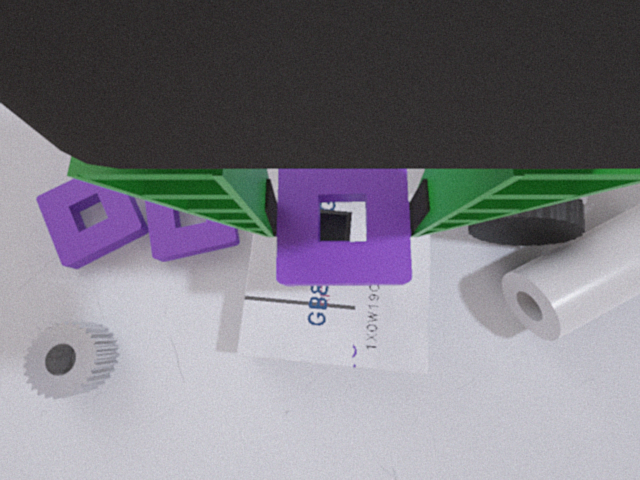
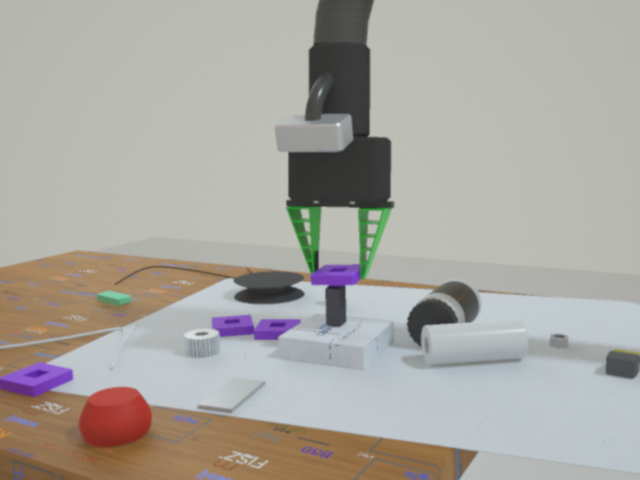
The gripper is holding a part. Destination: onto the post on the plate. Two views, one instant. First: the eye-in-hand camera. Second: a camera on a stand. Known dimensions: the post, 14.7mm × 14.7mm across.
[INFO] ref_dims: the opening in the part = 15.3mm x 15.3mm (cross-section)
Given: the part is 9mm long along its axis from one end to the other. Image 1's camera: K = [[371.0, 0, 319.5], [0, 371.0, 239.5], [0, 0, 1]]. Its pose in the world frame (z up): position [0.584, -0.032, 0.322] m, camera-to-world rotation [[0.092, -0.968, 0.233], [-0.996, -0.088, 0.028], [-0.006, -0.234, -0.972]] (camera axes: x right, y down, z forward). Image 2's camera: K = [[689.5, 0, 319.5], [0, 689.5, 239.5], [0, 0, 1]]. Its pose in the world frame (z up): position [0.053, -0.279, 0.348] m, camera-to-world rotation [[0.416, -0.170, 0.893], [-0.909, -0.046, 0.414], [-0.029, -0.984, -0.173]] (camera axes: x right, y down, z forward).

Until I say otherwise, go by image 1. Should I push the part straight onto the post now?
Not yet. Swing the part's back end 3° to the right and 3° away from the viewer, pivoting on its leading end. Roll it 5° clockwise, as seen from its back end. Move the part 4.0 mm to the left. Then push it straight on.
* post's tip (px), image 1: (330, 228)
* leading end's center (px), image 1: (342, 224)
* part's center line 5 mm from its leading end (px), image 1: (342, 220)
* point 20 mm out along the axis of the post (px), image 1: (331, 210)
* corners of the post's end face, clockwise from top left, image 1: (316, 212), (346, 214), (344, 244), (313, 241)
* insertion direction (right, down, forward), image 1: [0.01, 0.23, 0.97]
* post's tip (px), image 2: (335, 285)
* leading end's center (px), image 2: (339, 279)
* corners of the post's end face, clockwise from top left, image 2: (327, 286), (332, 283), (343, 284), (338, 286)
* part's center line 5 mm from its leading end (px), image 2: (338, 274)
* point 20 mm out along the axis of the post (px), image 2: (334, 263)
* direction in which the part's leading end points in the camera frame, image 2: [0.10, 0.98, 0.19]
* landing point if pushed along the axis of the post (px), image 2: (339, 285)
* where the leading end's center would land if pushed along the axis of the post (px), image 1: (341, 228)
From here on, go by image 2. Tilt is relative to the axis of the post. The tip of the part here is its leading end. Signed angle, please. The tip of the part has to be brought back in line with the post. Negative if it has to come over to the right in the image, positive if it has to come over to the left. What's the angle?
4°
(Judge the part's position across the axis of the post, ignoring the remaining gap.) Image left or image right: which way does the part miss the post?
Image right
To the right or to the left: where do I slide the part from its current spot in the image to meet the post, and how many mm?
To the left, 3.7 mm
